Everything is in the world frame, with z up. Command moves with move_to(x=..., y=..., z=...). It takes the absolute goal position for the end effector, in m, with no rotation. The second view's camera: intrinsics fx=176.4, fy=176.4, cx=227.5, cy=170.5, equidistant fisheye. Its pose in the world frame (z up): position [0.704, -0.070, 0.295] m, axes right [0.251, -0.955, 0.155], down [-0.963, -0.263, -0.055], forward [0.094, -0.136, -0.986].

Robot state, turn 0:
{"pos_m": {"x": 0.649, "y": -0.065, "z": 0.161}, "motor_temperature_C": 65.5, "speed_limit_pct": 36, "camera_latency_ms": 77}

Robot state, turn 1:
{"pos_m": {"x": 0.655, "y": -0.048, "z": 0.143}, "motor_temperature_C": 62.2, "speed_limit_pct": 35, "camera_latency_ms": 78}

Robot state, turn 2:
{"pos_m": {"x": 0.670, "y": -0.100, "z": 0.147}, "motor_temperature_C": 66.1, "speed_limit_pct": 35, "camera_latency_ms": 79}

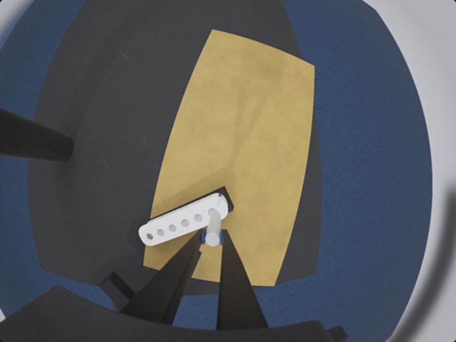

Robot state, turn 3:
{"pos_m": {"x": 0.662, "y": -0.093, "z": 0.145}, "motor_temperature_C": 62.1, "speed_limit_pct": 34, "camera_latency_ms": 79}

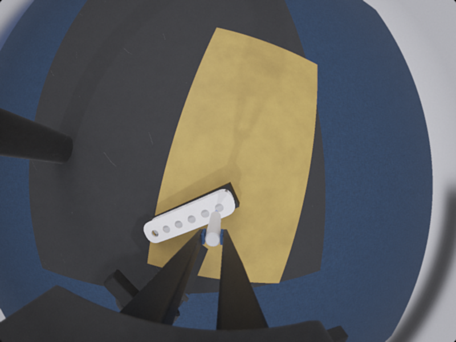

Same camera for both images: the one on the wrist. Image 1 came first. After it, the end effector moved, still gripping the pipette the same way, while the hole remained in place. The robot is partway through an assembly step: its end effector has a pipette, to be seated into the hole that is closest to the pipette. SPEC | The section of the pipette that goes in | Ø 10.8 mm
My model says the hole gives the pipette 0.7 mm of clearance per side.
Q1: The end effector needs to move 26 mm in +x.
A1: move_to(x=0.688, y=-0.093, z=0.145)
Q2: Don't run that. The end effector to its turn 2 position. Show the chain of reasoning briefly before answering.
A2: Now at {"x": 0.662, "y": -0.093, "z": 0.145}
Move by {"x": 0.008, "y": -0.007, "z": 0.002}
x: 0.662 + 0.008 = 0.670
y: -0.093 - 0.007 = -0.100
z: 0.145 + 0.002 = 0.147
=> move_to(x=0.670, y=-0.100, z=0.147)
